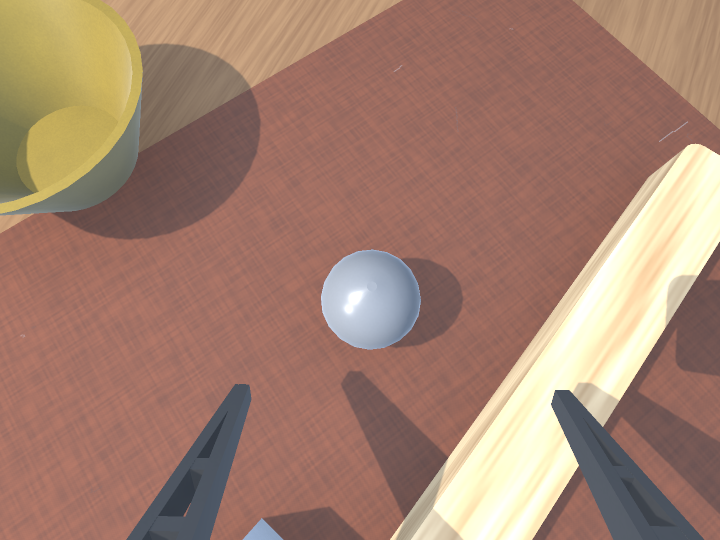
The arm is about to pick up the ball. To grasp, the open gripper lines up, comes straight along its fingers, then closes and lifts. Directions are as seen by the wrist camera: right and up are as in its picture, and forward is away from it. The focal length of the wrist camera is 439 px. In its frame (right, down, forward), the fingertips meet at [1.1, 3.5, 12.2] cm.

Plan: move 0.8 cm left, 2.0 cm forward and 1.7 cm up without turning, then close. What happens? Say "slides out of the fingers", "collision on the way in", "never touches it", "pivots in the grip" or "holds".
slides out of the fingers

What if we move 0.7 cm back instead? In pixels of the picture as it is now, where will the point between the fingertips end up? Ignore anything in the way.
[403, 401]
